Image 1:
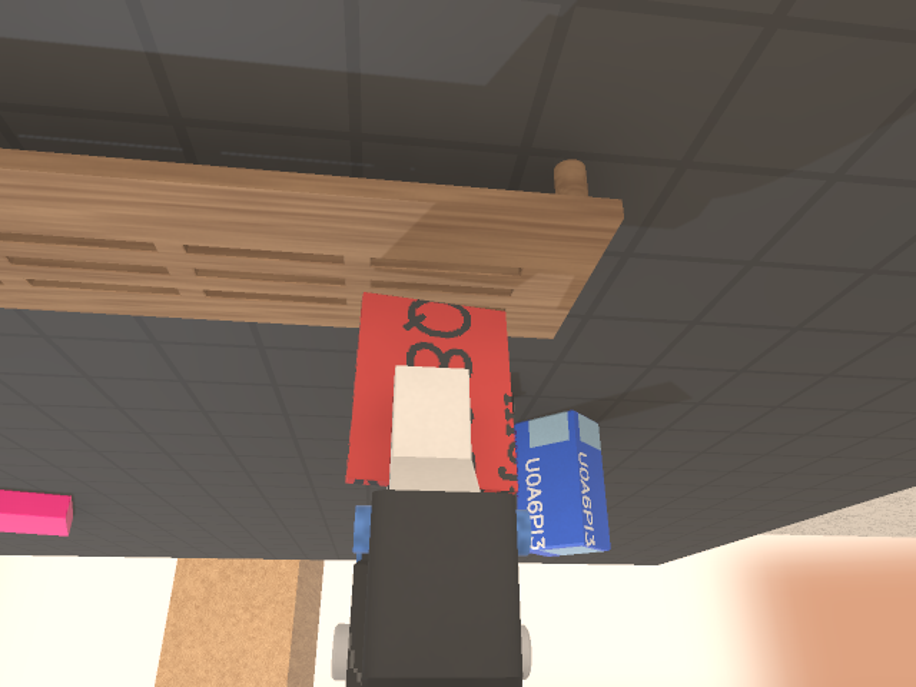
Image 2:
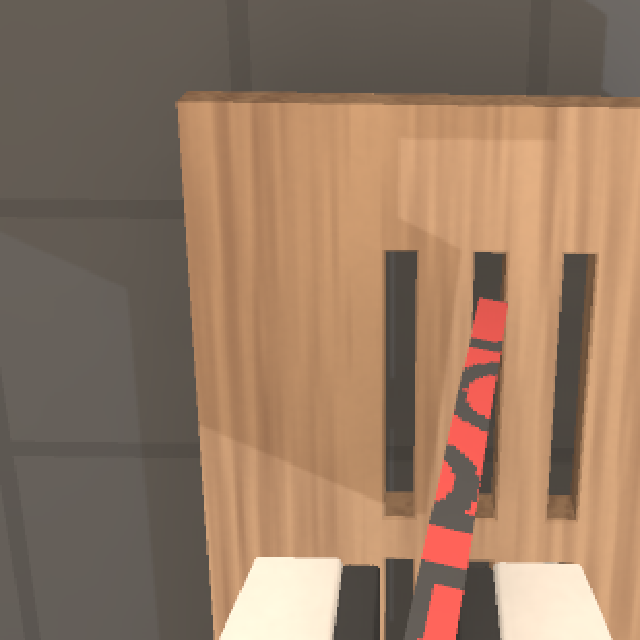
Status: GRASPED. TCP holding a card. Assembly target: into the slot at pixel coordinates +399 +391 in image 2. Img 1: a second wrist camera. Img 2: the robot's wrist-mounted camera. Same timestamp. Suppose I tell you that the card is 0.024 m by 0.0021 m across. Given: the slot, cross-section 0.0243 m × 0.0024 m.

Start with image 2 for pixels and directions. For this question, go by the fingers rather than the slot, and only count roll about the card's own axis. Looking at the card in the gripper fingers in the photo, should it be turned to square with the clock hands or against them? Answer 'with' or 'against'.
against

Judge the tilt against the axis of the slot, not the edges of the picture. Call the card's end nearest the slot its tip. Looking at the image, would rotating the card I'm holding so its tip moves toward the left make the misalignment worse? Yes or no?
No

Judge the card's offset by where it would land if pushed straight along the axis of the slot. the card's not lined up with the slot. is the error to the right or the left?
to the right

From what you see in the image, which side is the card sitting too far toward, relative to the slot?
The right

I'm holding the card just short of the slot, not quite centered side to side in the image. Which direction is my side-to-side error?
Rightward.

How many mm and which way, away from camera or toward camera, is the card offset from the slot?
1.6 mm away from the camera.

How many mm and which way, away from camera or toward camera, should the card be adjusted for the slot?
1.6 mm toward the camera.

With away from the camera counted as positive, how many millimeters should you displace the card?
-1.6 mm

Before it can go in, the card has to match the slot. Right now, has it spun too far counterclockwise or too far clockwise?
clockwise
